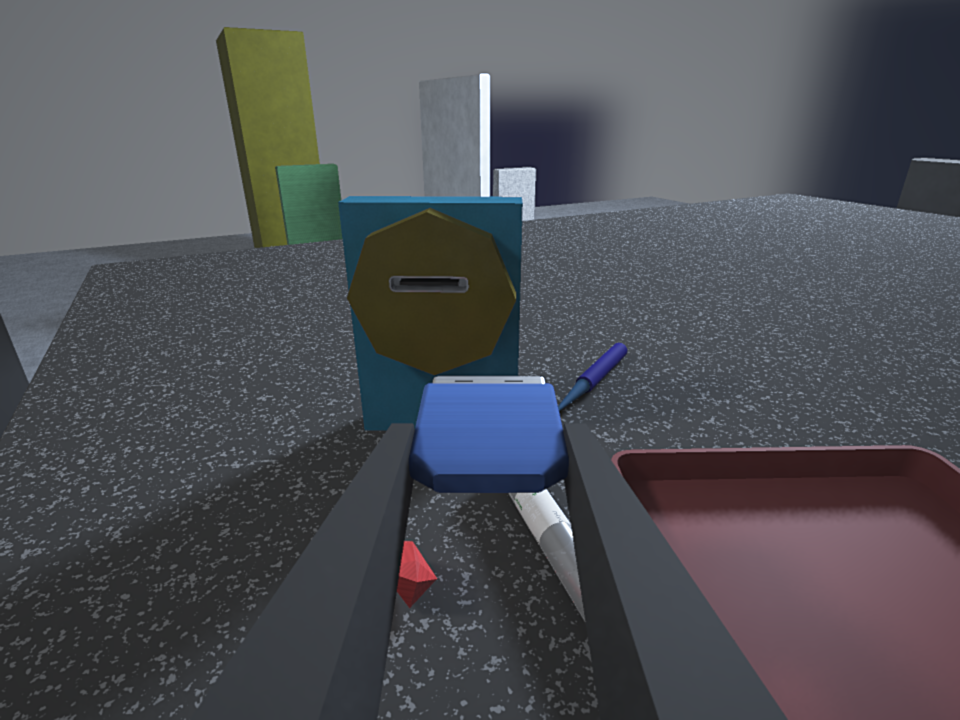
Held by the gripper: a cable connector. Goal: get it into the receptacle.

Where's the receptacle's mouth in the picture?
(428, 284)
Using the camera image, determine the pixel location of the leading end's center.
(488, 383)
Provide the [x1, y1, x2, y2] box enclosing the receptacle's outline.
[390, 277, 466, 291]
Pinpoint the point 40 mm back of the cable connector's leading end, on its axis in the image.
(488, 466)
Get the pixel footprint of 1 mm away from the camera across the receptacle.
2.1
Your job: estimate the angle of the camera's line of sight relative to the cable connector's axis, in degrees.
29°
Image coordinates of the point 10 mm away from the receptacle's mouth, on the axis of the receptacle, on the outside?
(425, 291)
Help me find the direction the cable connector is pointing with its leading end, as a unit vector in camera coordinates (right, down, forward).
[0.00, -0.44, 0.90]
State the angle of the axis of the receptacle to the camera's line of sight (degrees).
19°
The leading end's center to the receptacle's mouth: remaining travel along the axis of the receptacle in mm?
88 mm
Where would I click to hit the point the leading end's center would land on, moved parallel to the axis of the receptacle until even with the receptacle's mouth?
(495, 293)
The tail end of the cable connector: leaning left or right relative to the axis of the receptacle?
Right
